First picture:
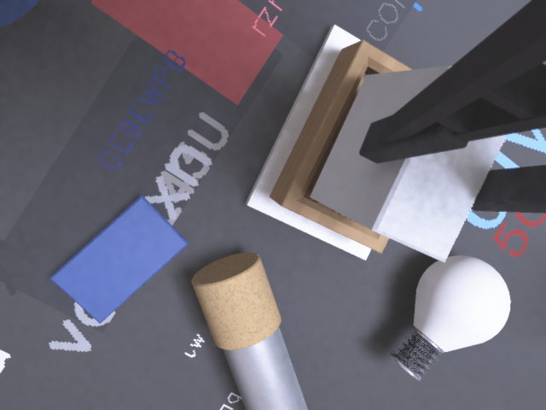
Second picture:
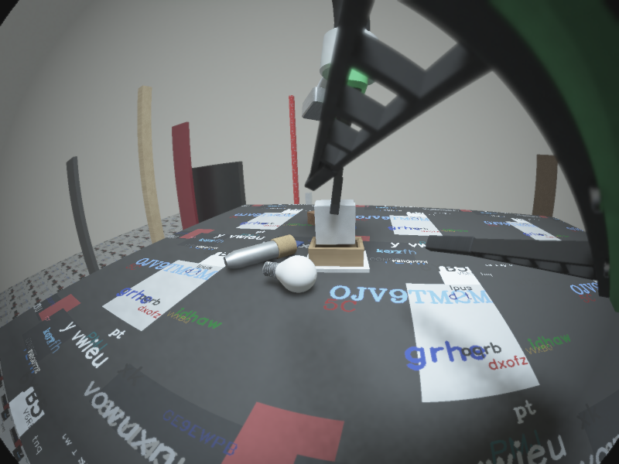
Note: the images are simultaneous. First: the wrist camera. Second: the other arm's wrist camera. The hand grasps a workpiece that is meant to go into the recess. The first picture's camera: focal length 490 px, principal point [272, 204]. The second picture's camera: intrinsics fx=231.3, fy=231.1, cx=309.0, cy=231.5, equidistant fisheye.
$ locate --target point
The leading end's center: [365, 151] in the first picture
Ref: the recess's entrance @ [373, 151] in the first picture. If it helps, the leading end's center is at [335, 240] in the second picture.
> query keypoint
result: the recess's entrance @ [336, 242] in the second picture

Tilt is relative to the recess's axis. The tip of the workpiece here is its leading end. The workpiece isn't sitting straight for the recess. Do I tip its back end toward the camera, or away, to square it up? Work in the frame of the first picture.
Toward
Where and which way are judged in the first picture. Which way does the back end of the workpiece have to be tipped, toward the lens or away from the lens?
Toward the lens
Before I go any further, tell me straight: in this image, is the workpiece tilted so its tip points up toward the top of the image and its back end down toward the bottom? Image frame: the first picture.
Yes
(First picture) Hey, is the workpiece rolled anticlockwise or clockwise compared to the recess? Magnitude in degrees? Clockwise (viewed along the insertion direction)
2° anticlockwise
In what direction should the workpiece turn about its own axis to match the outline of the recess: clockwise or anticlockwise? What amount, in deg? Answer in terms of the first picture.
2° clockwise
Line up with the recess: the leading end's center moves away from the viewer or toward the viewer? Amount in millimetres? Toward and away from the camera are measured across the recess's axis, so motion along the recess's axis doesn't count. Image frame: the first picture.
2.9 mm away
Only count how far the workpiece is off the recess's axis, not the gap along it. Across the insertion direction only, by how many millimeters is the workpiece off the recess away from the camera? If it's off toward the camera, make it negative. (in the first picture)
-2.9 mm
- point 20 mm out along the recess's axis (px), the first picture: [402, 155]
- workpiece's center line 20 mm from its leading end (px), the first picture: [398, 158]
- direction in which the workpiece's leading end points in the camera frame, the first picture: [-0.27, -0.20, 0.94]
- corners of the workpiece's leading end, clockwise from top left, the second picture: [318, 236], [352, 236], [354, 244], [317, 244]
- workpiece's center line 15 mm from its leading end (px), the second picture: [335, 227]
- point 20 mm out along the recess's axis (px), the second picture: [336, 224]
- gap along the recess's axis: 1.1 mm
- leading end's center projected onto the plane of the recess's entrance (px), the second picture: [335, 241]
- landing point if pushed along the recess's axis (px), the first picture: [364, 151]
